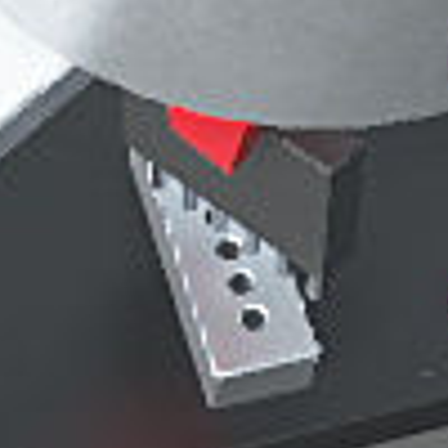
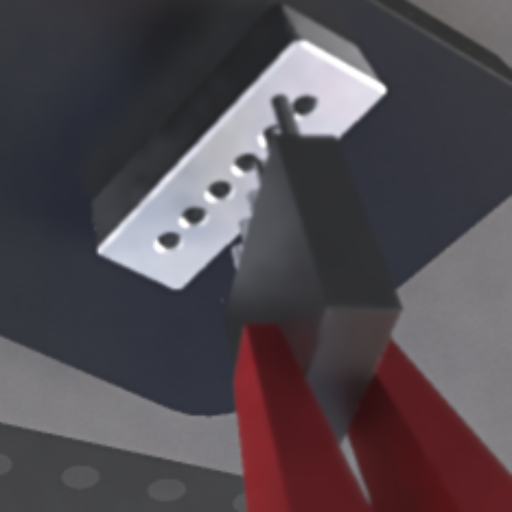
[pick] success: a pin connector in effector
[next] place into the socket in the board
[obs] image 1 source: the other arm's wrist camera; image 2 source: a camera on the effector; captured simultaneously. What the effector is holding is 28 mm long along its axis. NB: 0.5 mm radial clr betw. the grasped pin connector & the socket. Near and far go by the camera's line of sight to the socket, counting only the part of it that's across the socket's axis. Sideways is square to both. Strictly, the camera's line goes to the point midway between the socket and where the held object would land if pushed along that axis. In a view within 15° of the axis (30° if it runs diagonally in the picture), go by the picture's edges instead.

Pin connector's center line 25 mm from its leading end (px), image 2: [314, 378]
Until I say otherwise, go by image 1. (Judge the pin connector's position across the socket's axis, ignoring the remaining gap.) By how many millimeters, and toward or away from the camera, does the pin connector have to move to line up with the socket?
3 mm away from the camera.
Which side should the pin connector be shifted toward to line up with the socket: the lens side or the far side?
the far side
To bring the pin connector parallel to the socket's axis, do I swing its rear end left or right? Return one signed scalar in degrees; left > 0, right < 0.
-4
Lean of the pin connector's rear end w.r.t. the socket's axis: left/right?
Left
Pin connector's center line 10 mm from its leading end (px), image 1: [237, 186]
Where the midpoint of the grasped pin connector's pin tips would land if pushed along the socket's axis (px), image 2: [249, 158]
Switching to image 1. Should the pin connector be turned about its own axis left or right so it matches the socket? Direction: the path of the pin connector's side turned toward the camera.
Left
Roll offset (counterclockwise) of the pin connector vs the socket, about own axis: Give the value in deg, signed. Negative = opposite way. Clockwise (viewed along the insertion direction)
32
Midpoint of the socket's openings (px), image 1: [223, 231]
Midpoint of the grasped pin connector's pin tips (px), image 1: [236, 237]
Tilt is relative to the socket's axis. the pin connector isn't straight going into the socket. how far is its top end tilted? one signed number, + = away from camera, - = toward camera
+6°
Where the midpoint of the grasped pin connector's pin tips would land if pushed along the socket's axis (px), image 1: [233, 253]
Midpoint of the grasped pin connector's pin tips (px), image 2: [258, 180]
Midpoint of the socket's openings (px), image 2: [233, 178]
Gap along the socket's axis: 4 mm
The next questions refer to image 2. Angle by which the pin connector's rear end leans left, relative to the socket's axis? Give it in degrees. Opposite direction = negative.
5
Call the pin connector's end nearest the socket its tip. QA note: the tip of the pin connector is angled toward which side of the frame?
Right
